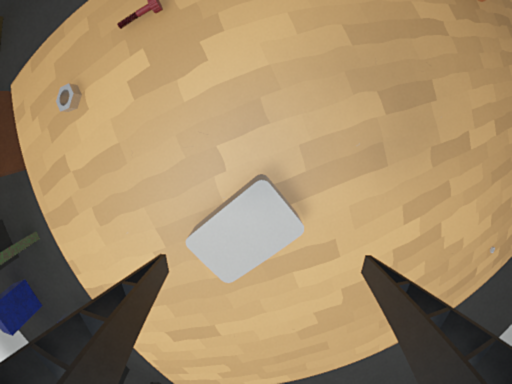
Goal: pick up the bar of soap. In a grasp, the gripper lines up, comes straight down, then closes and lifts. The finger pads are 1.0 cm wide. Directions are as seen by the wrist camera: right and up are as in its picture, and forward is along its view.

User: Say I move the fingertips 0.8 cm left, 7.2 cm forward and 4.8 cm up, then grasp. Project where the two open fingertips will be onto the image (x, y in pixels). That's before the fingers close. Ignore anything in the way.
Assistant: (192, 173) and (312, 175)

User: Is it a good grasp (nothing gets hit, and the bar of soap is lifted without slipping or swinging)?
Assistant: No

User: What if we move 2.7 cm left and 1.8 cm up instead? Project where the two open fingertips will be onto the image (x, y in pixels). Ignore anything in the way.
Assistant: (119, 224) and (313, 231)

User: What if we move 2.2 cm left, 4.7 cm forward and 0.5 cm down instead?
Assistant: (164, 247) and (300, 252)
